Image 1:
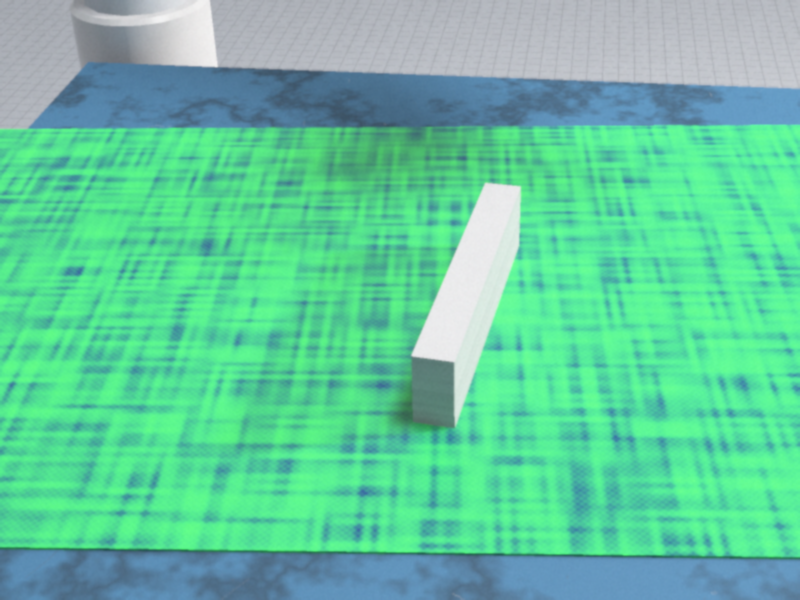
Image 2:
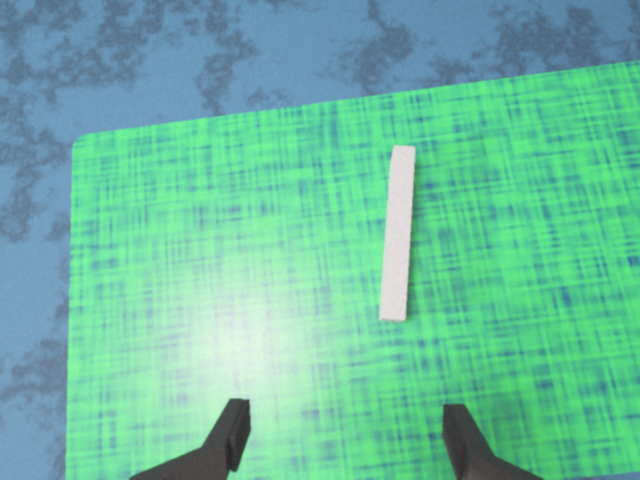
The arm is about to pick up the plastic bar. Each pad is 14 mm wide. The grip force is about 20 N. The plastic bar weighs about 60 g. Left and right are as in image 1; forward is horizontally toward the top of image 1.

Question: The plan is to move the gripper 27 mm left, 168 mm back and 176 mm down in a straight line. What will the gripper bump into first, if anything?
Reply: The plastic bar
